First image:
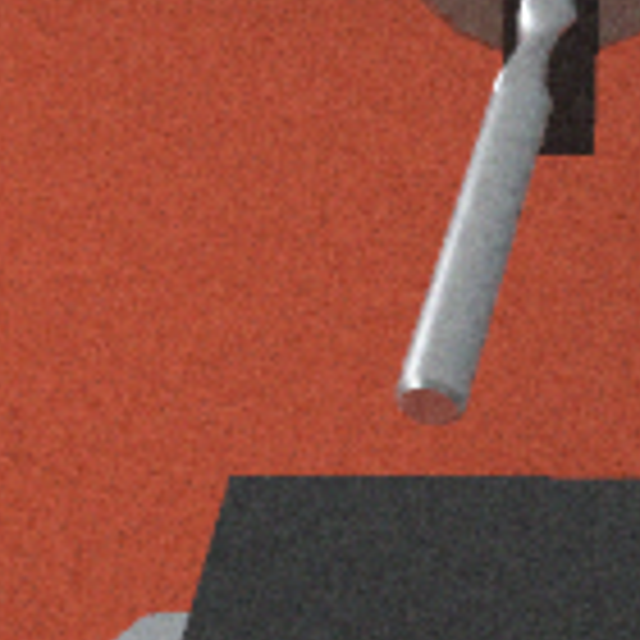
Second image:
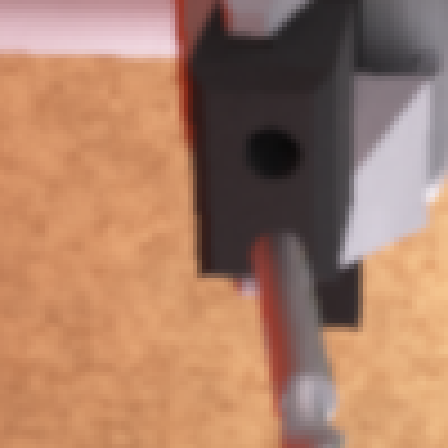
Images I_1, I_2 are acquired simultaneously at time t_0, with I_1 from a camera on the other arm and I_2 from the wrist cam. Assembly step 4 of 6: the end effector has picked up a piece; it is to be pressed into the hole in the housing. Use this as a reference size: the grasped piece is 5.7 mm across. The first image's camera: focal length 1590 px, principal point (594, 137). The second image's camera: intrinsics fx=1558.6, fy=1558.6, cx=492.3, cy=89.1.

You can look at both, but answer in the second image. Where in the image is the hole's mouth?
(272, 154)
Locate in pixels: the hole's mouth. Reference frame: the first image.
(506, 528)
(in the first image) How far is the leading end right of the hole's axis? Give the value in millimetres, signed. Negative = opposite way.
-6.8
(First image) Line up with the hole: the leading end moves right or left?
right
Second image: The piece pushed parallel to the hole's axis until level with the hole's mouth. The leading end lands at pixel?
(290, 204)
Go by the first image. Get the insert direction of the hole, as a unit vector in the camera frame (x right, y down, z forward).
[0.00, 0.50, -0.87]
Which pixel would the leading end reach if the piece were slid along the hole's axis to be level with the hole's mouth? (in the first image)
(414, 508)
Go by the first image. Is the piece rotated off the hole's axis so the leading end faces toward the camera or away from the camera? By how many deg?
away, 13 degrees
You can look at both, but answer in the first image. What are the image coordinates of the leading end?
(428, 407)
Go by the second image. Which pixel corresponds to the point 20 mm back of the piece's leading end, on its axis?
(291, 329)
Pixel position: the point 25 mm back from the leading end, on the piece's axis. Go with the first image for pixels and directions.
(495, 186)
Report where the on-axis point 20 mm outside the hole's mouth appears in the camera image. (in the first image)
(518, 357)
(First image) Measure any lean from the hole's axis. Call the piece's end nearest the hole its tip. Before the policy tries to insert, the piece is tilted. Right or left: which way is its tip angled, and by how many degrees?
Left, 8 degrees
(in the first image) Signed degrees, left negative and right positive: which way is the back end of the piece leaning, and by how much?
+8°
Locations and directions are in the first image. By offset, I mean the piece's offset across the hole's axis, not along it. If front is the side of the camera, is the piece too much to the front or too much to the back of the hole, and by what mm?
Too much to the front, 1.2 mm.
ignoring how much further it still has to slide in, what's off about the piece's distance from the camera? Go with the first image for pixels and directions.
it's too close
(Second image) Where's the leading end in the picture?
(277, 254)
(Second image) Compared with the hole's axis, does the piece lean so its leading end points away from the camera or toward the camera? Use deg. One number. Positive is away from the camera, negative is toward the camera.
12
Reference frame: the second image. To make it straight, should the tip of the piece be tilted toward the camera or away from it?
The tip should be tilted 12° toward the camera.
